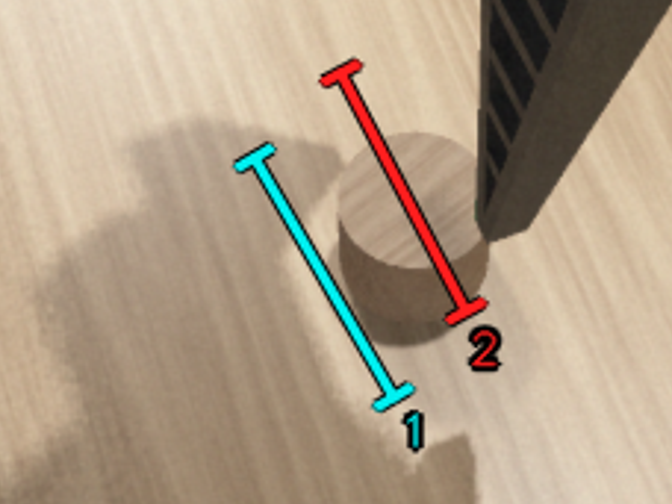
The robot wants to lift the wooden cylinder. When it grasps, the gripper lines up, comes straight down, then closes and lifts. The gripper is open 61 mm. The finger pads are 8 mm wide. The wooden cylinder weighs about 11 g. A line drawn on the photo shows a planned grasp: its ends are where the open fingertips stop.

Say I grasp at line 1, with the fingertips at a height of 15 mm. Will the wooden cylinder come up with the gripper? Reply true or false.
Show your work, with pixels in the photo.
Open fingertips: (254, 157) and (393, 397)
Way in: clear.
Between the pads: nothing. They close 3 mm to the side of it.
Answer: false
